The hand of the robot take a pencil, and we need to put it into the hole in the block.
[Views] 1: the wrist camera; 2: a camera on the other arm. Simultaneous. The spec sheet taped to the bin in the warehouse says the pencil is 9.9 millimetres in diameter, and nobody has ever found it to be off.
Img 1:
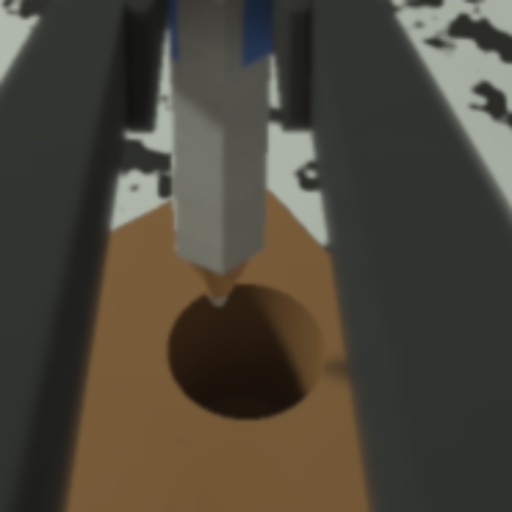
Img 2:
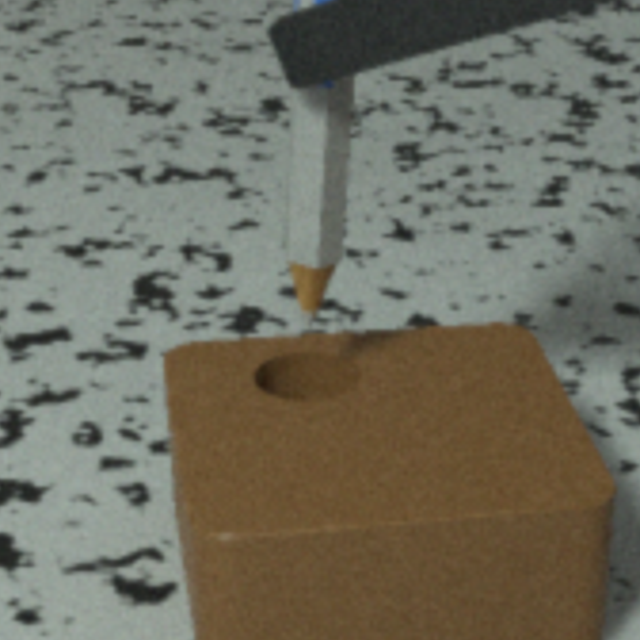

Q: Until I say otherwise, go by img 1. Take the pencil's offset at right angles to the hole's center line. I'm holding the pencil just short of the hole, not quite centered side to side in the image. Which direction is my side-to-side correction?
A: Rightward.
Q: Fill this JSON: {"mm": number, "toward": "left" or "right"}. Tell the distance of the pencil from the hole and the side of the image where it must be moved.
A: {"mm": 3.1, "toward": "right"}
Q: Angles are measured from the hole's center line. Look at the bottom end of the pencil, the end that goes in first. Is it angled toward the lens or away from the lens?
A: away
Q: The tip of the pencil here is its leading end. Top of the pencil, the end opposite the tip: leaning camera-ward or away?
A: Camera-ward
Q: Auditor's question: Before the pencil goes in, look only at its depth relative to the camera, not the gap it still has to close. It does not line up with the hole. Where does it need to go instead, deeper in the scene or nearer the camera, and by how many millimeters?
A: Deeper in the scene, 2.2 mm
